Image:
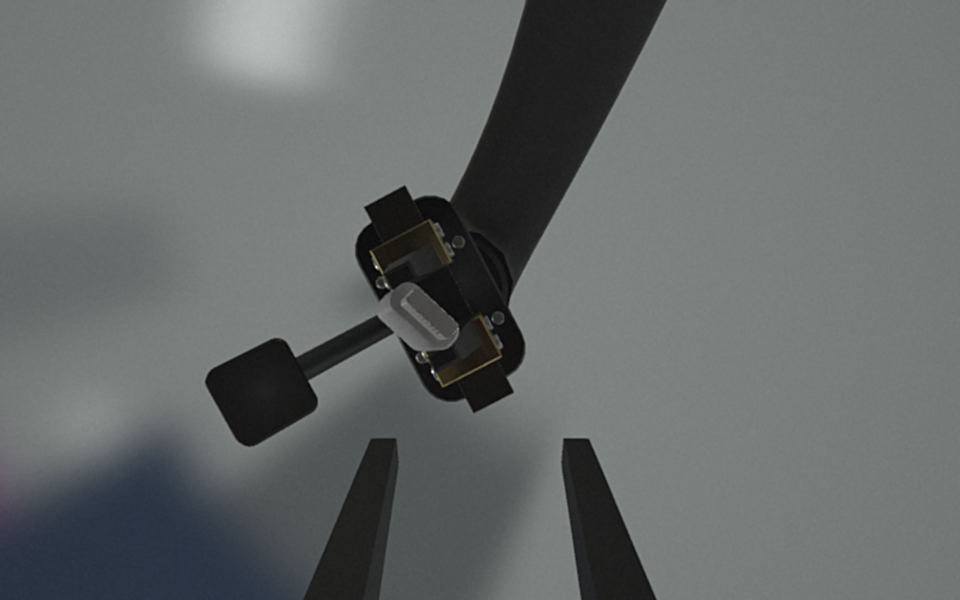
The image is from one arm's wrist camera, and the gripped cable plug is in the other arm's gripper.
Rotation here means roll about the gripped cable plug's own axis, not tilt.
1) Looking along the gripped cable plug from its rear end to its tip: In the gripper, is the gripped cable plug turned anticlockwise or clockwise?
clockwise
